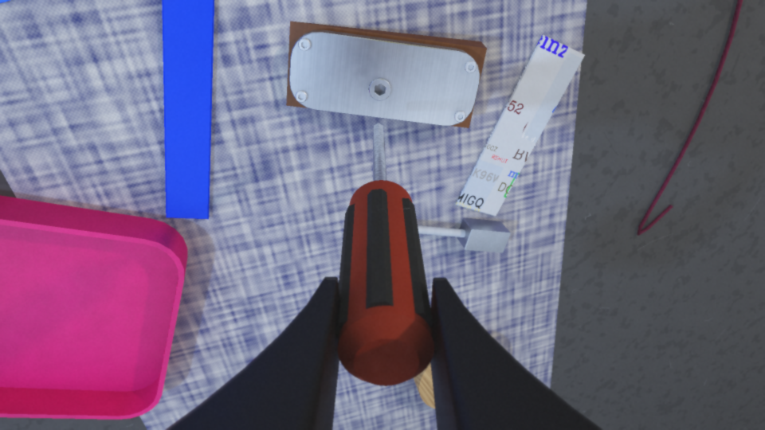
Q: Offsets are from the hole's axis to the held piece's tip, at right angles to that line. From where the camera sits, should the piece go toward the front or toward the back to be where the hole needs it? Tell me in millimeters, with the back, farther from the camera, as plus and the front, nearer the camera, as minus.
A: -8.2 mm

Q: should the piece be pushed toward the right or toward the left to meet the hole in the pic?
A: toward the right

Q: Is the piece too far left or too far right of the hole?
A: left
